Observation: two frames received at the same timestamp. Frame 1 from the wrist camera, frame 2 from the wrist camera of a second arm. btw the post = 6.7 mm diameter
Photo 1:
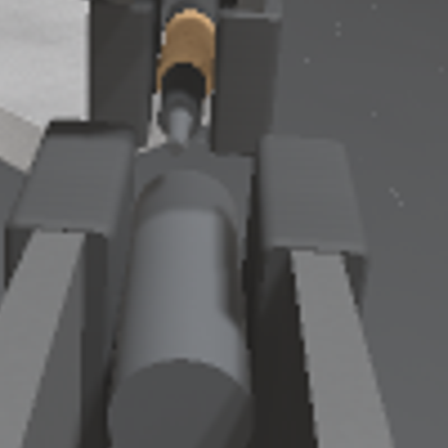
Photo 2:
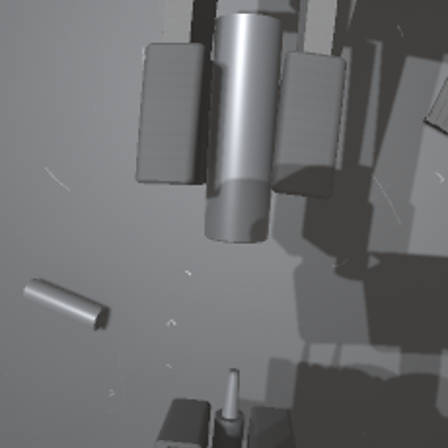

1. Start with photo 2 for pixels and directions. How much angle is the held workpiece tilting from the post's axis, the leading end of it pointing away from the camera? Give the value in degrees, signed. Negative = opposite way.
+3
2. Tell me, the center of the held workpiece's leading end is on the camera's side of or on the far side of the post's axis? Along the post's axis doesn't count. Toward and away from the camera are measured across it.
camera's side
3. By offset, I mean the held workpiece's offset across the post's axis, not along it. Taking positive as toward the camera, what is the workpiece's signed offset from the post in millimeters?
+3.5 mm
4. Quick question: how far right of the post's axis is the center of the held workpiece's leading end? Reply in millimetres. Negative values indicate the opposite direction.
-1.9
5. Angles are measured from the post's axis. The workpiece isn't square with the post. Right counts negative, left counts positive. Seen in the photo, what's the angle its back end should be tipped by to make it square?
-2°
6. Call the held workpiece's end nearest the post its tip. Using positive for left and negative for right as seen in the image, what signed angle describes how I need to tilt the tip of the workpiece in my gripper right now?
2°
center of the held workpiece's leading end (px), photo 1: (184, 216)
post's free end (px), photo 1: (176, 148)
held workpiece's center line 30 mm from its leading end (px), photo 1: (181, 371)
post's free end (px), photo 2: (234, 370)
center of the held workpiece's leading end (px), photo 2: (236, 237)
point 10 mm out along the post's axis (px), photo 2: (239, 320)
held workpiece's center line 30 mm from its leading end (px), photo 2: (246, 61)
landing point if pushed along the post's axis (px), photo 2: (223, 376)
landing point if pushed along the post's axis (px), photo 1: (192, 124)
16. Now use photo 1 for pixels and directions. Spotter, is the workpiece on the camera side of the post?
Yes
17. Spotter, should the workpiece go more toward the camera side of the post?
No
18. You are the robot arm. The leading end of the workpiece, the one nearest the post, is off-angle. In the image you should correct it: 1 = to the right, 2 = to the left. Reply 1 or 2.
1
